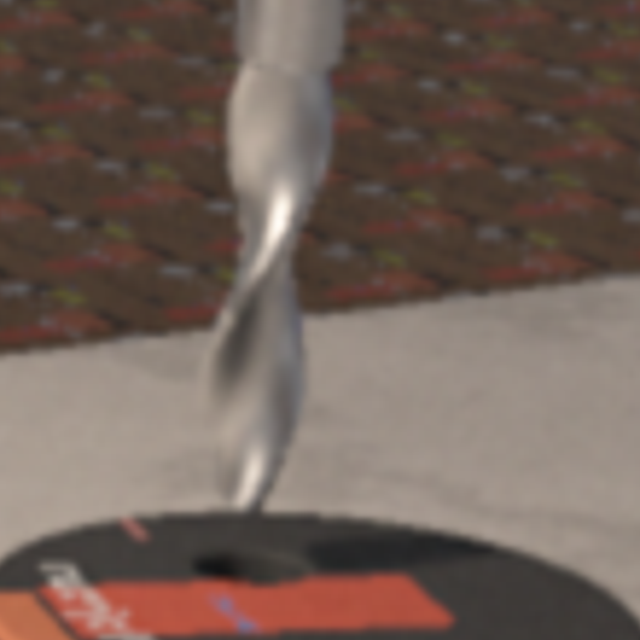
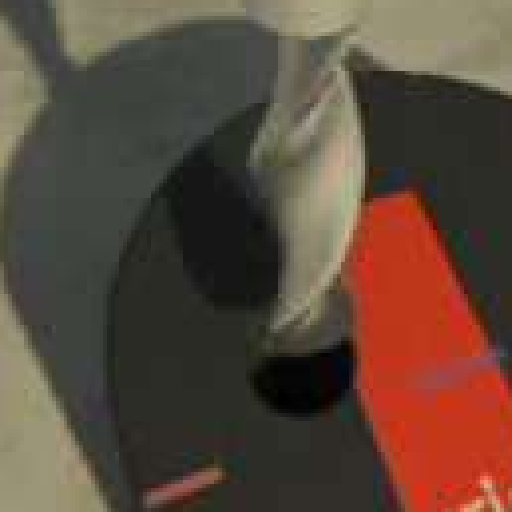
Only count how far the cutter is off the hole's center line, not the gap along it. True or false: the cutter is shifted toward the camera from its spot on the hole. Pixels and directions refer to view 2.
True
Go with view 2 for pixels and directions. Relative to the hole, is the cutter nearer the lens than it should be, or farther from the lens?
Nearer
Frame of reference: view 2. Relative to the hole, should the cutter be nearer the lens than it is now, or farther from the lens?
Farther
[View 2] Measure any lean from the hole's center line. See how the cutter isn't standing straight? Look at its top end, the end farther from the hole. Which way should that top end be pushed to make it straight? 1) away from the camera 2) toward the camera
2
